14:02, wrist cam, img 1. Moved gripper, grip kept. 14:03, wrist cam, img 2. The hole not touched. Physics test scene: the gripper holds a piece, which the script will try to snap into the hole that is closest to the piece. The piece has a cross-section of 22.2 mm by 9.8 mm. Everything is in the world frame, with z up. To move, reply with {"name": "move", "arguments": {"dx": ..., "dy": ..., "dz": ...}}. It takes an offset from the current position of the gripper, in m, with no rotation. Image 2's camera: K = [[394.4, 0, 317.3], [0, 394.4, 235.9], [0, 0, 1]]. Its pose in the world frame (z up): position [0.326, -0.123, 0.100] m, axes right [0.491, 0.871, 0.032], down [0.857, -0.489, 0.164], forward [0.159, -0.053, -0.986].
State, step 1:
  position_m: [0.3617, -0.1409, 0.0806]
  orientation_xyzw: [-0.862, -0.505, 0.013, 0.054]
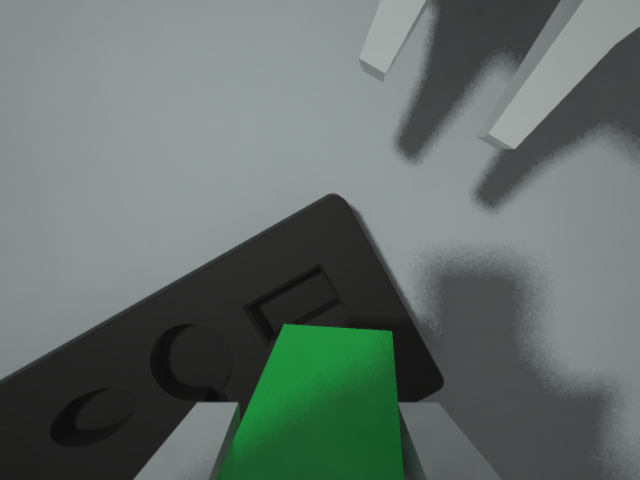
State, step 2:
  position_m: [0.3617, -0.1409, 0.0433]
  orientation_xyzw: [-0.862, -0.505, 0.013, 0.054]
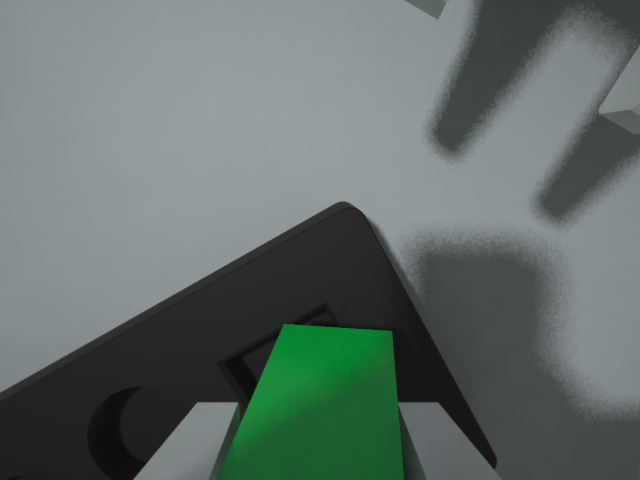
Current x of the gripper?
0.3617
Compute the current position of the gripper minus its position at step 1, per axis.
[0.0000, 0.0000, -0.0373]
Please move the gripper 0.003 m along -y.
{"name": "move", "arguments": {"dx": 0.0000, "dy": -0.0030, "dz": 0.0000}}
